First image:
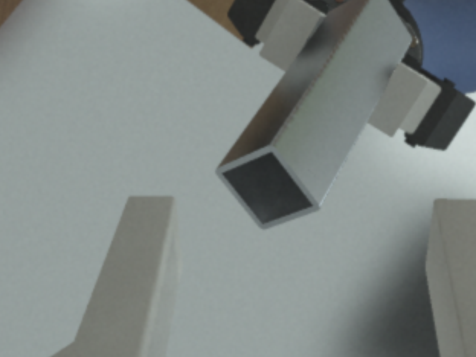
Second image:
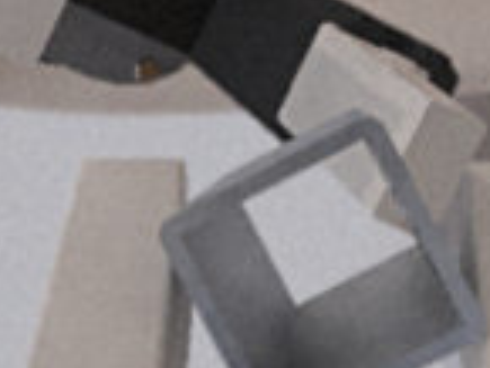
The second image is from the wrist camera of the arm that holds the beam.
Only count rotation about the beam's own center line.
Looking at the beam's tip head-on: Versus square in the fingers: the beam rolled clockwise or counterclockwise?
Clockwise

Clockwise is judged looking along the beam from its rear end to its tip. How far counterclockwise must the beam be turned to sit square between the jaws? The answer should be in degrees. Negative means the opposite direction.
-28

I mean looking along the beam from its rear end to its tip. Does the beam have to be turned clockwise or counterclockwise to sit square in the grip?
Clockwise
